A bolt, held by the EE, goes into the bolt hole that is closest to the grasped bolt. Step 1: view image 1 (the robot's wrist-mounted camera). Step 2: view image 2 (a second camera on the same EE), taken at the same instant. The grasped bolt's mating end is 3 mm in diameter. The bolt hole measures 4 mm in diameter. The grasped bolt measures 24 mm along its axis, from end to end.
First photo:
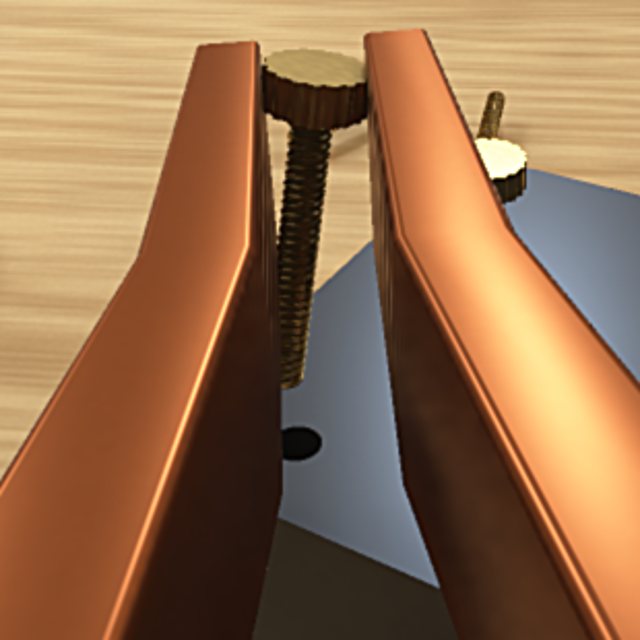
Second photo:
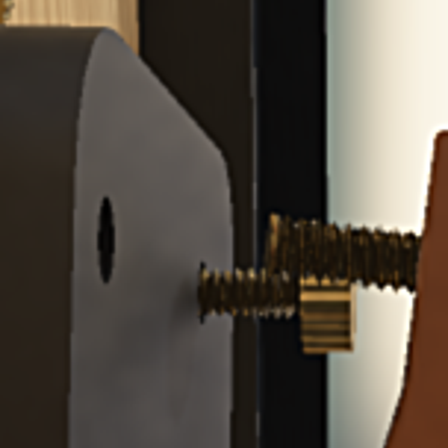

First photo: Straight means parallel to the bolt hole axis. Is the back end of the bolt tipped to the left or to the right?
right
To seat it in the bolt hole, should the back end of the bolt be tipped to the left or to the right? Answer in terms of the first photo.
left
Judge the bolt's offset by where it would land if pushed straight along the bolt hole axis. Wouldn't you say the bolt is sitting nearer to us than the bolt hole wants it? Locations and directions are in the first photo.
Yes
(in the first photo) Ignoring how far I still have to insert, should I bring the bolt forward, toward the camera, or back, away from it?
I should bring it back.
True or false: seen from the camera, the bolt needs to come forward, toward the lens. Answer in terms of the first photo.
False
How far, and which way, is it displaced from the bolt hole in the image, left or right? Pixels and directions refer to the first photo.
1 mm left
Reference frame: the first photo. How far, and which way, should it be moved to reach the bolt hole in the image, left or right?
1 mm right
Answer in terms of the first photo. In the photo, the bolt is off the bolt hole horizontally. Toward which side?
The left side
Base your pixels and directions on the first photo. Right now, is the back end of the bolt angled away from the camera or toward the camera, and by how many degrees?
Away from the camera, 5 degrees
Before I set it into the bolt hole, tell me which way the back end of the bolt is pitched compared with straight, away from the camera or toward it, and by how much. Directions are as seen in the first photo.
Away from the camera by 5°
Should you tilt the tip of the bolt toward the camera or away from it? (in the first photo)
away
